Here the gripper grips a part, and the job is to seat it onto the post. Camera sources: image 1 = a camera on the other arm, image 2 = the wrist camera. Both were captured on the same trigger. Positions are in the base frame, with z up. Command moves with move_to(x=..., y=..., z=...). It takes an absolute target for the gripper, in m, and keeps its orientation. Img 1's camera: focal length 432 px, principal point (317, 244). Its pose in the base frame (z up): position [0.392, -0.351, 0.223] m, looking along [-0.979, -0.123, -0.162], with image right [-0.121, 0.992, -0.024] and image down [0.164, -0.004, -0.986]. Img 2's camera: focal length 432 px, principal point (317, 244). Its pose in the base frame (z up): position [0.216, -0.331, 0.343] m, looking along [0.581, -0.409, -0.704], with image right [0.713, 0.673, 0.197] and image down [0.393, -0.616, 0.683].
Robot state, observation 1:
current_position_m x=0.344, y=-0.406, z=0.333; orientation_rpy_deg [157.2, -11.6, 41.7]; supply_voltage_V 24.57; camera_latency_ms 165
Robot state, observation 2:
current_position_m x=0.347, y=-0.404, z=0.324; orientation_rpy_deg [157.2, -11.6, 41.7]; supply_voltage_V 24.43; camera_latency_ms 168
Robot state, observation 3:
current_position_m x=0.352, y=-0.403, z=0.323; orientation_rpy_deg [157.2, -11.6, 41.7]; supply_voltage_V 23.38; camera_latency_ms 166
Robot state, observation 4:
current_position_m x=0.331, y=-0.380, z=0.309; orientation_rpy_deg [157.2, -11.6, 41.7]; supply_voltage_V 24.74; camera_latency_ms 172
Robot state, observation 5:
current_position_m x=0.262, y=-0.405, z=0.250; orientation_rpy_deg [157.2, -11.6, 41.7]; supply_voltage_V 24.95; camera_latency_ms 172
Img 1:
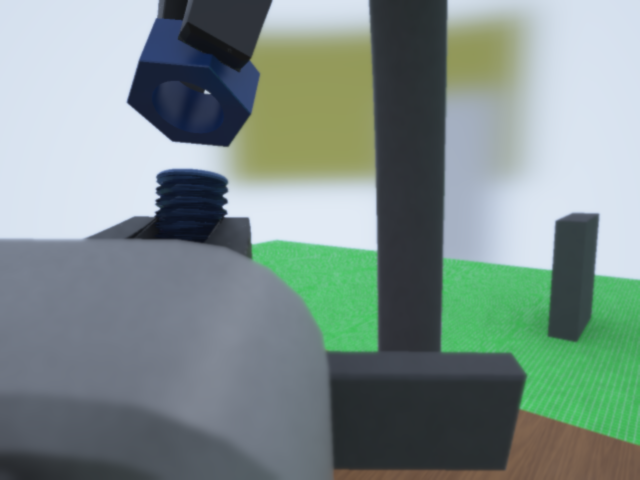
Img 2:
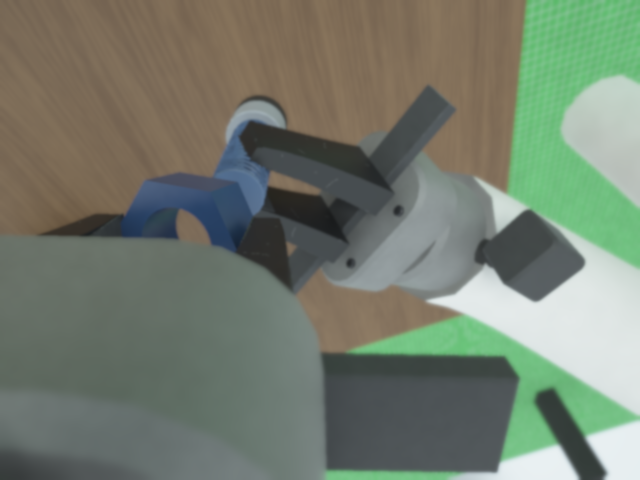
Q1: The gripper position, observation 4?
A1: x=0.331, y=-0.380, z=0.309

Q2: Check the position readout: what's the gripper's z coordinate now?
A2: 0.250 m
